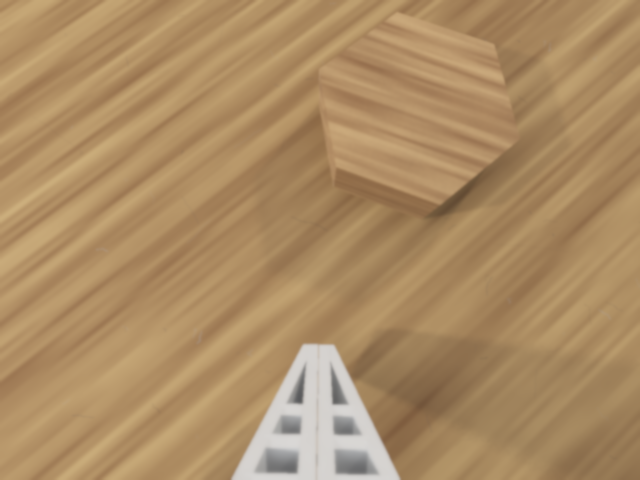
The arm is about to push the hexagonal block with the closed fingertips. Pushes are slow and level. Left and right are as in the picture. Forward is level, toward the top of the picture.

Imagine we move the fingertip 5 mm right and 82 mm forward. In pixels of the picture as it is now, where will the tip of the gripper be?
(332, 100)

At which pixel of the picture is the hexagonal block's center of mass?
(409, 119)

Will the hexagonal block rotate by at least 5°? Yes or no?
Yes

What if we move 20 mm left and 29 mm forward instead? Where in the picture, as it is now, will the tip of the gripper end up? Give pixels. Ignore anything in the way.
(249, 263)
